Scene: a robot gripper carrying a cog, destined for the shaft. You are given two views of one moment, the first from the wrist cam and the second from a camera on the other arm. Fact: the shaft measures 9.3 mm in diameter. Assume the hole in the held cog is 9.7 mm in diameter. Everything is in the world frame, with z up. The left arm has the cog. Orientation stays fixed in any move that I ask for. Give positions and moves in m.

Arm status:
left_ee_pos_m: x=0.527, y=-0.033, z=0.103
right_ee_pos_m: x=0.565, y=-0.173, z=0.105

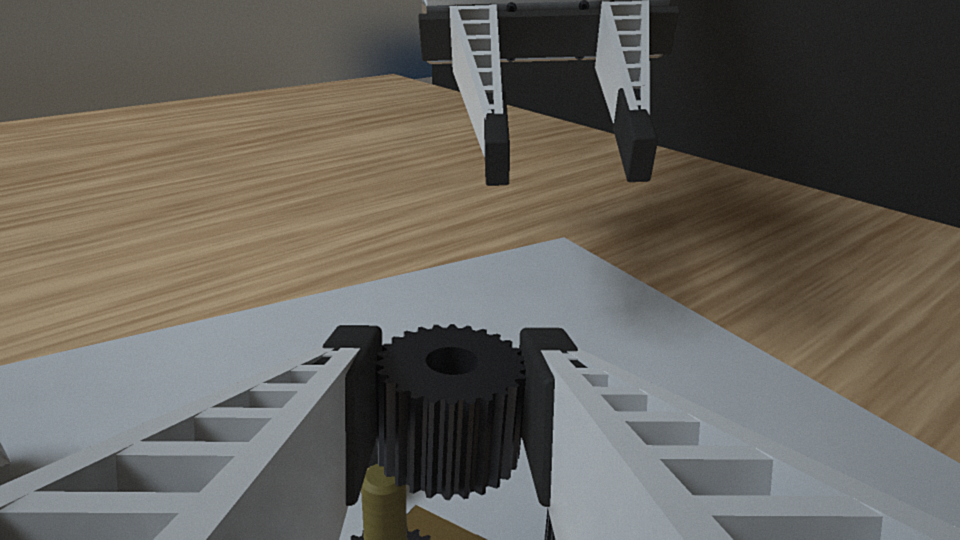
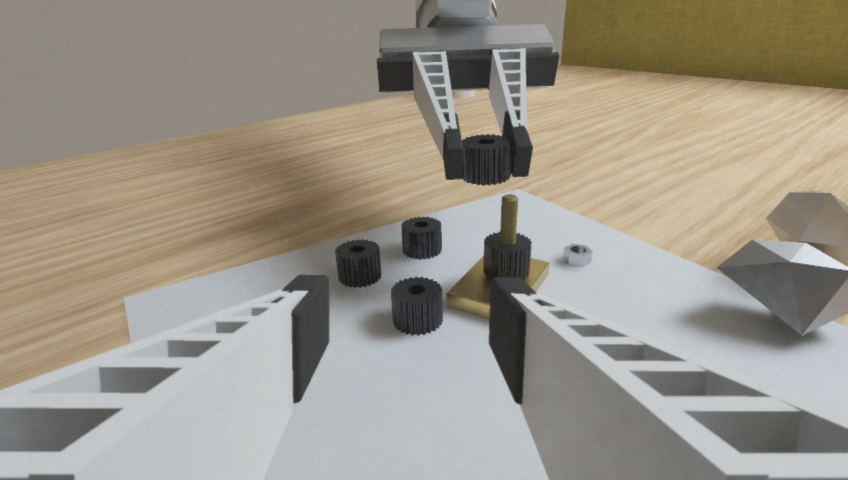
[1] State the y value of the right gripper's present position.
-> -0.173 m

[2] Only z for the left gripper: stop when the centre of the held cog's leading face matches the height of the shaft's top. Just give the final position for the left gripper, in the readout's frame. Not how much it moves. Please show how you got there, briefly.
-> Now at x=0.527, y=-0.033, z=0.103
Move by x=0.000, y=0.000, z=-0.011
x: 0.527 + 0.000 = 0.527
y: -0.033 + 0.000 = -0.033
z: 0.103 - 0.011 = 0.092
Answer: x=0.527, y=-0.033, z=0.092
